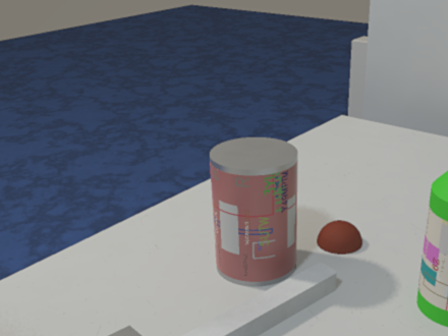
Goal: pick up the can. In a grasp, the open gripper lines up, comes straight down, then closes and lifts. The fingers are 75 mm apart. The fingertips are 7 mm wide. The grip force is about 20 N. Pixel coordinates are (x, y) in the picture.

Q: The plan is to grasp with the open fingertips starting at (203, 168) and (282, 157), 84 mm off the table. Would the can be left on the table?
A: Yes
